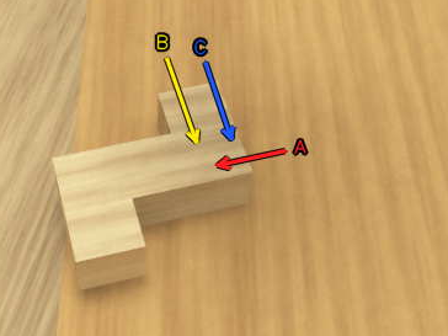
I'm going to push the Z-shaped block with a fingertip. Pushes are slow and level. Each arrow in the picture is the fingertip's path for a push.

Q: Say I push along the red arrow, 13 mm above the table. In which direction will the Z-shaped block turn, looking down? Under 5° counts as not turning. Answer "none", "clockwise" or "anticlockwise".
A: none
